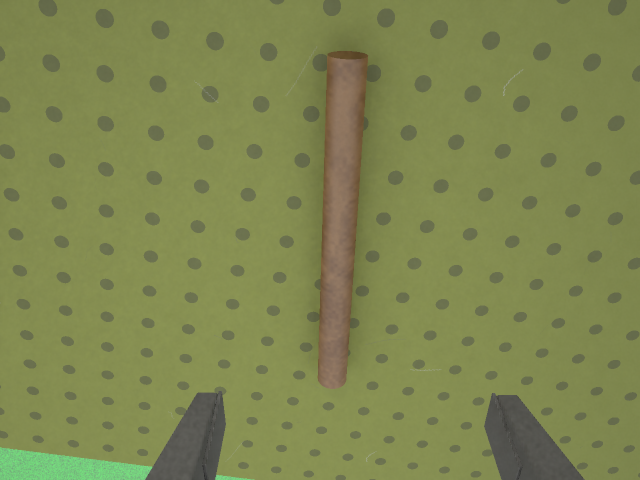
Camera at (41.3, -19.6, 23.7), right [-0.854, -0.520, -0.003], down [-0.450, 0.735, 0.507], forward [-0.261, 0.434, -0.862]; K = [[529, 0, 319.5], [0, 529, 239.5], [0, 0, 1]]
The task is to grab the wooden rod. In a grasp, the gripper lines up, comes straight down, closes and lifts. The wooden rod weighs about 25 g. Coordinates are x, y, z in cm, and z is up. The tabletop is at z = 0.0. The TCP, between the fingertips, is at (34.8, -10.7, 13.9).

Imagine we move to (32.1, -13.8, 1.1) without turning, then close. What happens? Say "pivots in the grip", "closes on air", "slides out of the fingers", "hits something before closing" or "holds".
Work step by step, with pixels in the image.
Open fingertips: (350, 172) and (502, 173)
Their height above the table: 1.1 cm
Way in: a finger hits the wooden rod at (343, 167).
Answer: hits something before closing

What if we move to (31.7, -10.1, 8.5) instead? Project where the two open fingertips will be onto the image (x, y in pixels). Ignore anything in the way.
(317, 335) and (504, 337)

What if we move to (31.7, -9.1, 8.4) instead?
(303, 350) and (485, 352)

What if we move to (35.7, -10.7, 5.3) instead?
(237, 232) and (412, 234)
